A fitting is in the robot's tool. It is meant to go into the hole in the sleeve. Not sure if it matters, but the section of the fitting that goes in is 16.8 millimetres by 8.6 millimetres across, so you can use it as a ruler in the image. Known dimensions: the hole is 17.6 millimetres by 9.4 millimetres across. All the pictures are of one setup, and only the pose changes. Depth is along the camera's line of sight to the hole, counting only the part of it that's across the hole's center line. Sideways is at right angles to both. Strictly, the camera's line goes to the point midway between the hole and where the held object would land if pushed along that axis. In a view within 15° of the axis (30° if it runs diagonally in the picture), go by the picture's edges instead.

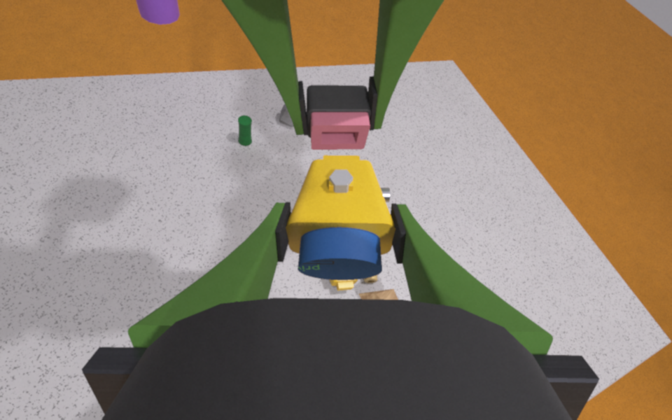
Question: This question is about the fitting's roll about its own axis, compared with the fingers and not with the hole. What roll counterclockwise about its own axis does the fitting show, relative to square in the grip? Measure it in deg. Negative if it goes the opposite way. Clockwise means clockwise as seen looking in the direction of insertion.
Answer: 0.0
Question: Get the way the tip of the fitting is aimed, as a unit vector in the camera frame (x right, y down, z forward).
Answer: [0.02, -0.79, 0.61]

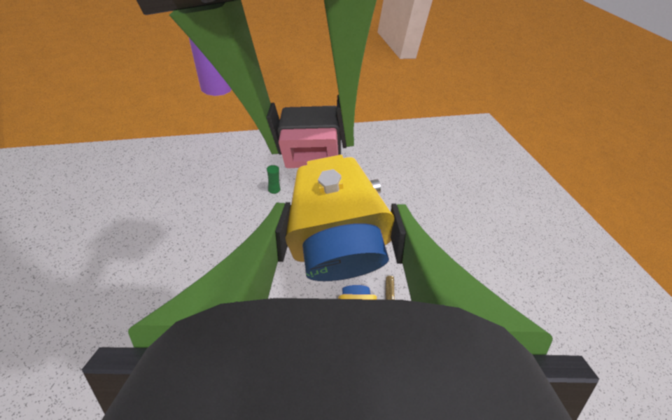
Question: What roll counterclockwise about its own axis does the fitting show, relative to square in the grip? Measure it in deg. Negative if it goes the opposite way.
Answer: 6.0
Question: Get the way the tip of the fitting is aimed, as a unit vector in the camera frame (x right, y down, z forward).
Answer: [-0.17, -0.76, 0.63]

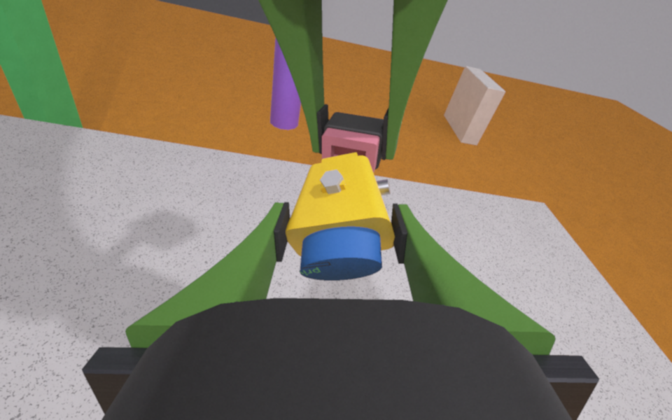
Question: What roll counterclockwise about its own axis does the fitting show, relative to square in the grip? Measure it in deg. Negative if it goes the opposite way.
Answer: 15.7
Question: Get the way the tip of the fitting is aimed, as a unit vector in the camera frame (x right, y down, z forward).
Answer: [0.02, -0.79, 0.61]
